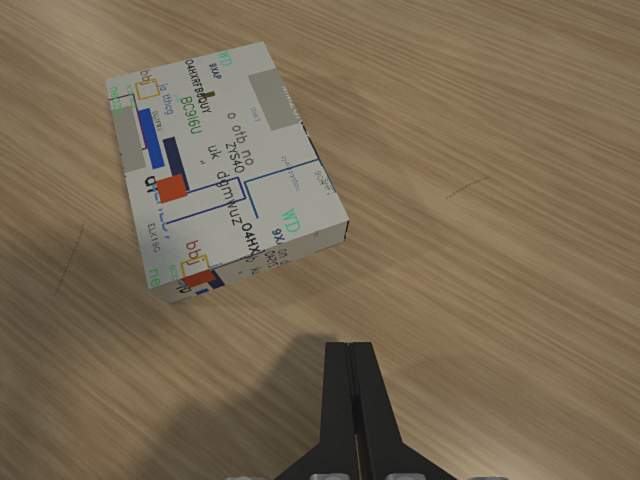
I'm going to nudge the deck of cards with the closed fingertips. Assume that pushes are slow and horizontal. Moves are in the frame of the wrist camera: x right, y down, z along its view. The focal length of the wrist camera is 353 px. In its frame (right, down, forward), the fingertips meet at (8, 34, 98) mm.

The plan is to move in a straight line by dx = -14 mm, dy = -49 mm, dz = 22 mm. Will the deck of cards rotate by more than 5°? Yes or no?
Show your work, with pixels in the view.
The push goes from (347, 361) to (302, 195).
In the view, it goes mostly up.
The center of mass is at (222, 158). Projected to the push's height, it's at (220, 154).
The push's line passes right of the center of mass.
Pushing up, right of the center of mass, turns it counterclockwise.
Answer: Yes
